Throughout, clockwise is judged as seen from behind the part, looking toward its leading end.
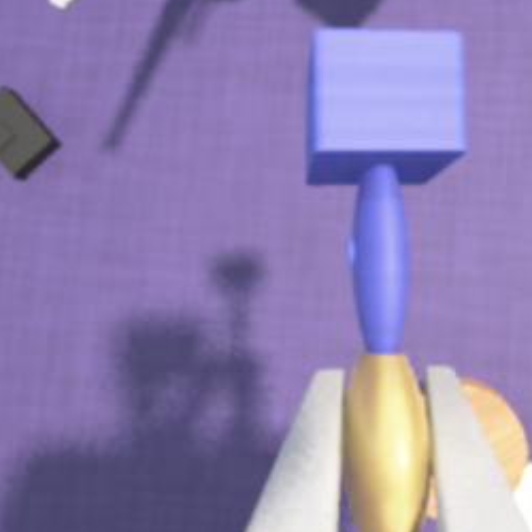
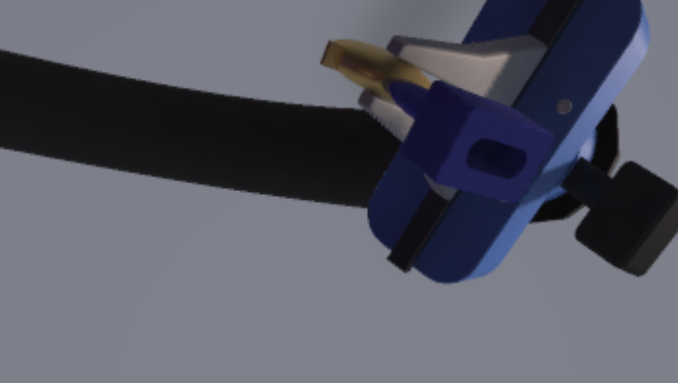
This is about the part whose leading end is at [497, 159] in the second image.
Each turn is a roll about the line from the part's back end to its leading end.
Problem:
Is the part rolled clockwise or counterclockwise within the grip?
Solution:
clockwise
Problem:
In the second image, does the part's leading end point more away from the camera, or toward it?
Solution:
toward
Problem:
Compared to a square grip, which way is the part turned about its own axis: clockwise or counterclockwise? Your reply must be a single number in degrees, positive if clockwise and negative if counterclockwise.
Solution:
7
